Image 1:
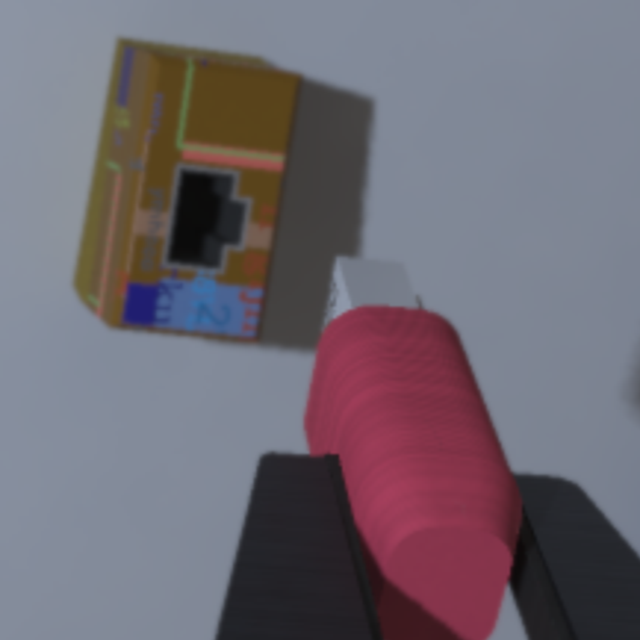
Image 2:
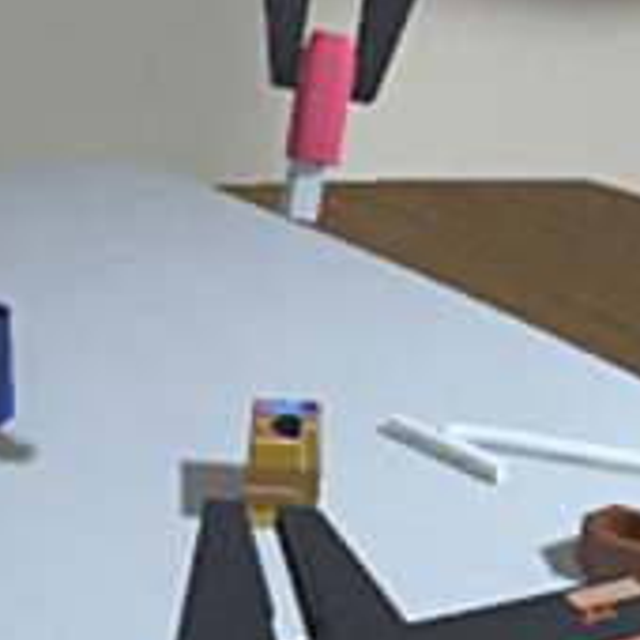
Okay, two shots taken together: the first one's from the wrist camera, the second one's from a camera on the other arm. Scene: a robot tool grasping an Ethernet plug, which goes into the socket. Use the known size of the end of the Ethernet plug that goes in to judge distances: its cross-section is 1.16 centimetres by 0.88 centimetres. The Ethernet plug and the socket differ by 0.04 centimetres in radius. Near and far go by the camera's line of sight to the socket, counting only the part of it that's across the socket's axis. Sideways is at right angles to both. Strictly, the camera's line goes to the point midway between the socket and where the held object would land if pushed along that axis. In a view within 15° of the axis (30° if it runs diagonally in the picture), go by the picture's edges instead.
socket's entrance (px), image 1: [200, 219]
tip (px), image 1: [359, 310]
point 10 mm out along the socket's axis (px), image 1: [220, 230]
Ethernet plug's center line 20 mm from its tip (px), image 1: [389, 411]
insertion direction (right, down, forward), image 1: [-0.19, -0.25, 0.95]
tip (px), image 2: [300, 218]
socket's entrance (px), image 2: [289, 426]
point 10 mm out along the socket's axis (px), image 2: [291, 395]
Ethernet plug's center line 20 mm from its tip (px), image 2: [313, 142]
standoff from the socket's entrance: 62.8 mm
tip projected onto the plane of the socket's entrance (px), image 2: [290, 426]
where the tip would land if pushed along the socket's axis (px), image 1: [198, 219]

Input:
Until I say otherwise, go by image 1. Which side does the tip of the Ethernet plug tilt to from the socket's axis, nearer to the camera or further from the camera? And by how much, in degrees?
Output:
1° further

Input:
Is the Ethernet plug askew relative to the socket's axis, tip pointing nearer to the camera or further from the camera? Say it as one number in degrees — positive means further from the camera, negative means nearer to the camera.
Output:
1

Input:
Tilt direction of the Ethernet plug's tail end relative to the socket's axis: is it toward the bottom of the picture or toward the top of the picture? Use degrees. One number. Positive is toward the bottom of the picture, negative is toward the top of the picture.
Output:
19
